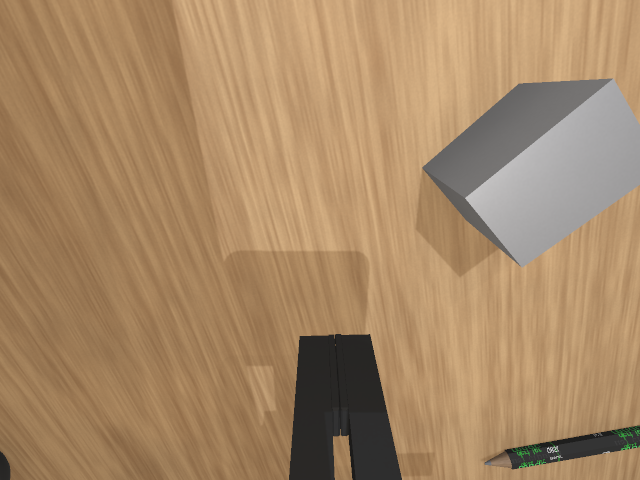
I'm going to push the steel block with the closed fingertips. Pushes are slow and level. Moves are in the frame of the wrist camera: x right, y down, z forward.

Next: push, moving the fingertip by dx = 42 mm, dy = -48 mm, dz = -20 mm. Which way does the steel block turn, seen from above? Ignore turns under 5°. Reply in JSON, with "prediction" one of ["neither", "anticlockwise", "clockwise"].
{"prediction": "clockwise"}

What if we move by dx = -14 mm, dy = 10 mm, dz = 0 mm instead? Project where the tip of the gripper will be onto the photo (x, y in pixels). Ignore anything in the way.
(293, 375)

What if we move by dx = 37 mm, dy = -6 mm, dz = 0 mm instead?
(449, 325)
